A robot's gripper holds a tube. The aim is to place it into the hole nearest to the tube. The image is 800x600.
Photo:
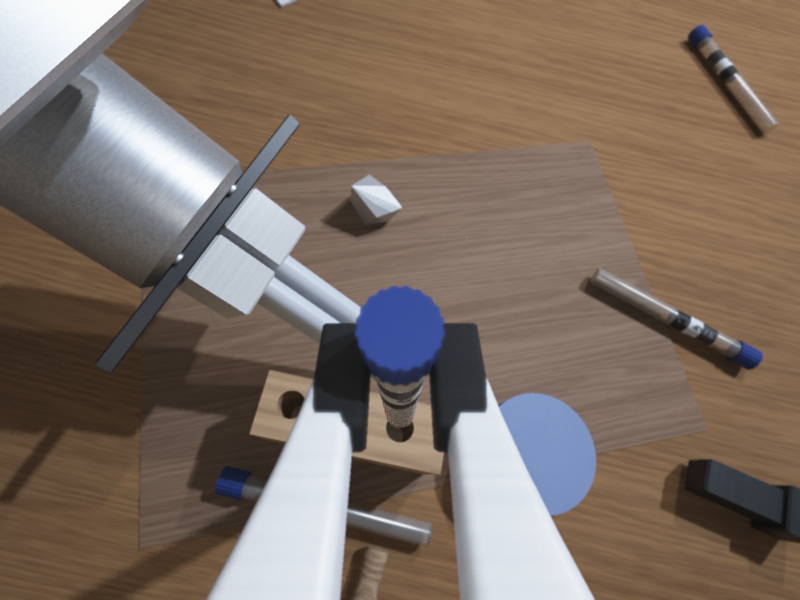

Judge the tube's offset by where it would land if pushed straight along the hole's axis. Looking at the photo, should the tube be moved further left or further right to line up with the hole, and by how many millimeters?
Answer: Further right, 3.2 mm
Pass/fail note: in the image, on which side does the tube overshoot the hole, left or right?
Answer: Left
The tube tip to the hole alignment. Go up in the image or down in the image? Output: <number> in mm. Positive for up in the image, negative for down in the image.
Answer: -2.4
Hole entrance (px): (400, 427)
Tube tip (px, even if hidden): (399, 413)
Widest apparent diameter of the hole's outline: 29 px
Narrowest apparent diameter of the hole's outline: 28 px
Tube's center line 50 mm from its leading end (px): (399, 390)
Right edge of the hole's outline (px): (413, 428)
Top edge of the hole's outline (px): (400, 413)
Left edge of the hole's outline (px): (386, 427)
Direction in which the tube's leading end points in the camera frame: [0.00, 0.36, 0.93]
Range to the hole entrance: 20.5 cm
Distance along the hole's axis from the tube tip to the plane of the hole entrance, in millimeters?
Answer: Can't tell exactly from nearly end-on: about 30 to 51 mm. A look from the side would settle it.
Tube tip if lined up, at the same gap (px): (408, 419)
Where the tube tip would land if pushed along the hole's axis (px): (392, 422)
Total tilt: 5°
